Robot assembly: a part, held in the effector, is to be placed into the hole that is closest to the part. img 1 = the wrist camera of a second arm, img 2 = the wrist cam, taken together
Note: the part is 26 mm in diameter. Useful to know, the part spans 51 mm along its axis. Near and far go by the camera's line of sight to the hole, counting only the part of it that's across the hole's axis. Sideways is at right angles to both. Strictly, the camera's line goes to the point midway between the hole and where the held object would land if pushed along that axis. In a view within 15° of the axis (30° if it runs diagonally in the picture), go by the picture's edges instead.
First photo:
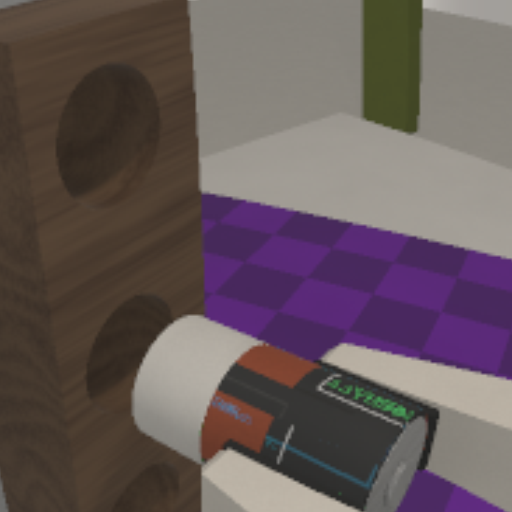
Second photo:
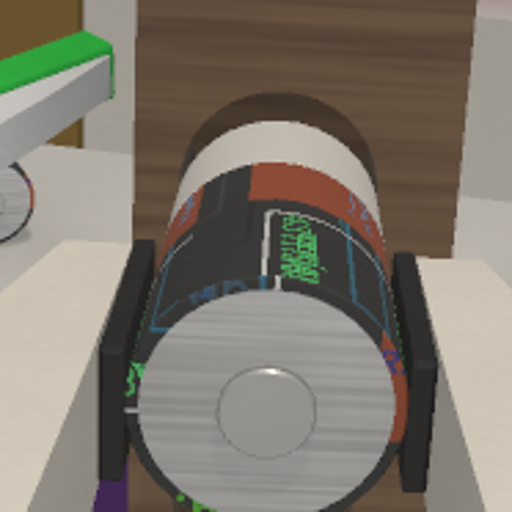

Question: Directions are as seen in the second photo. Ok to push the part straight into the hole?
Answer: Yes. It's lined up and straight, so slide it straight in.

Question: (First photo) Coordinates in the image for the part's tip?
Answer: (174, 375)

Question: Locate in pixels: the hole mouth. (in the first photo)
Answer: (132, 354)

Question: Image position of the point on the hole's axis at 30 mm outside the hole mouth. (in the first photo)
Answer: (247, 410)

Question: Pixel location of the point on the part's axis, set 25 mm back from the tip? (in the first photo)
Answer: (277, 425)

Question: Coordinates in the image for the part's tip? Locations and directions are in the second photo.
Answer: (276, 217)

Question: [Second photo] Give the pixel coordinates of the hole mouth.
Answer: (278, 187)

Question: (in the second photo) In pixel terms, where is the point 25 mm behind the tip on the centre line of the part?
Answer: (272, 296)

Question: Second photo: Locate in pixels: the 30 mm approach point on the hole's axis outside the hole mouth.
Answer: (274, 272)

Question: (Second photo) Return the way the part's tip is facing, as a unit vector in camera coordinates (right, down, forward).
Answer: [-0.03, -0.30, 0.95]

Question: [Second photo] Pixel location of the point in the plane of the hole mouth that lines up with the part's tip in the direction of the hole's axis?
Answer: (278, 187)

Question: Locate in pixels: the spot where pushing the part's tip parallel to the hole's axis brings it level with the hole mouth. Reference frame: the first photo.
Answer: (132, 354)

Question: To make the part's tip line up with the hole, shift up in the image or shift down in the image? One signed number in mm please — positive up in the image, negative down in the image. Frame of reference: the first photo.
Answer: 0.0
